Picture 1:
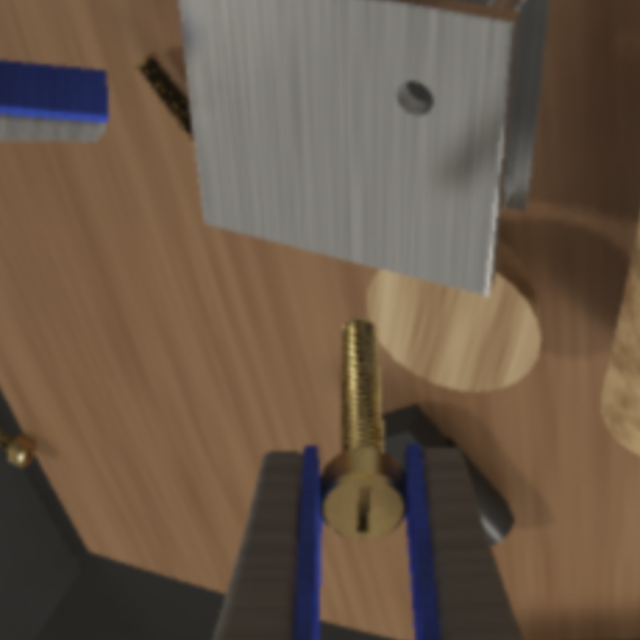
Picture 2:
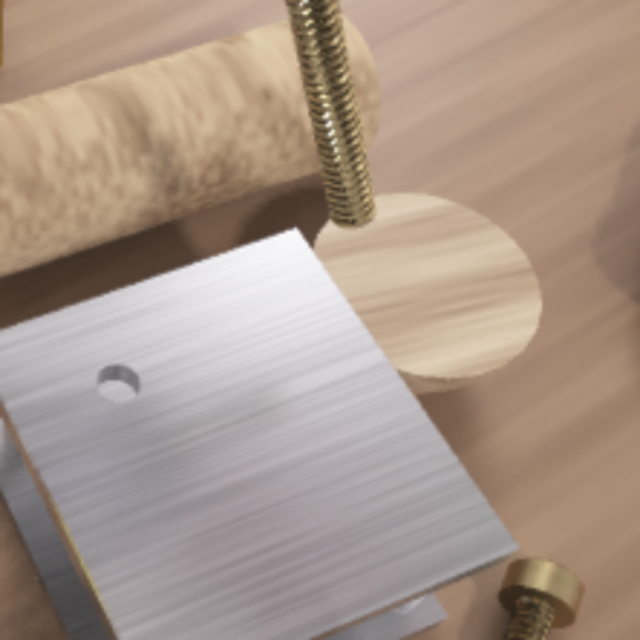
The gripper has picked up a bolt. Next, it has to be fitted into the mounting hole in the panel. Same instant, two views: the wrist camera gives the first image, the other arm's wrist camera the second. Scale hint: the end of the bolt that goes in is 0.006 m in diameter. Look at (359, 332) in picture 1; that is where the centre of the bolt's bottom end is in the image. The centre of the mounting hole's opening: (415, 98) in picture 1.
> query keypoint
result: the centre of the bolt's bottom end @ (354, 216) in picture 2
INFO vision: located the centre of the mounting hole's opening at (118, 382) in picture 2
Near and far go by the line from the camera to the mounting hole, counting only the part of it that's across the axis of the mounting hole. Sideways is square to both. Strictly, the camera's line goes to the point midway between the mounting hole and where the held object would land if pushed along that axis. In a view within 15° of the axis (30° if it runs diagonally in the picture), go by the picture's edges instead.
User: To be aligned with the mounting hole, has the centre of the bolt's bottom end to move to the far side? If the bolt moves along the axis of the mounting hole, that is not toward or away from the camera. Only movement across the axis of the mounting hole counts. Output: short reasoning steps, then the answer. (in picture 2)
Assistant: Picture 2: leading end at (354, 216), mounting hole at (118, 382)
Picture 1: leading end at (359, 332), mounting hole at (415, 98)
Let g be the gap along the axis, d the offset away from picture 2's camera, and s the offset to the right in picture 2
s ≈ 23.6 mm
In picture 2 it looks 27.9 mm out along the axis: 0.53 g + 0.84 d - 0.11 s = 27.9
In picture 1 it looks 14.5 mm across the axis (right is positive): 0.96 d - 0.27 s = 14.5
Solving: g = 23.1 mm, d = 21.7 mm
Answer: No
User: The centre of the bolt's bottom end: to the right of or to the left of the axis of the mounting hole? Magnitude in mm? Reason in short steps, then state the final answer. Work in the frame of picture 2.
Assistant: Leading end at (354, 216), mounting hole at (118, 382)
Gap along the axis ≈ 23.5 mm
Pushed straight in, it lands at (310, 316)
Its miss has a component of 161.6 px right
Scale that way ≈ 6.84 px/mm
Offset = 161.6 / 6.84 = 23.6 mm
Answer: 23.6 mm right
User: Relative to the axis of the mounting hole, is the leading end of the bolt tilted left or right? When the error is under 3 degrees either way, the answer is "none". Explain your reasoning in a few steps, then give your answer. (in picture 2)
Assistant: Leading end at (354, 216)
30 mm back along its center line: (314, 16)
If it were straight, that would be at (431, 41)
The difference has a component of 117.3 px left
At about 9.04 px/mm, that's 117.3 / 9.04 = 13.0 mm
Its tail end leans asin(13.0 / 30) = 26° that way, so its leading end points right
Answer: Right
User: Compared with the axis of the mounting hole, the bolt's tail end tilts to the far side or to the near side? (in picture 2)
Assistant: Far side
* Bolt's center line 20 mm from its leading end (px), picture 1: (361, 399)
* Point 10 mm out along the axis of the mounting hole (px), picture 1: (393, 129)
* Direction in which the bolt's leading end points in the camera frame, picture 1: [-0.03, -0.40, 0.92]
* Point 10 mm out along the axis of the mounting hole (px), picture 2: (125, 345)
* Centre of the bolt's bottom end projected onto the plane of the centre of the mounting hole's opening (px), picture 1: (407, 248)
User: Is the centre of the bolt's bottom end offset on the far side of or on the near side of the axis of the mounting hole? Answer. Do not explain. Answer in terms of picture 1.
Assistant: Far side
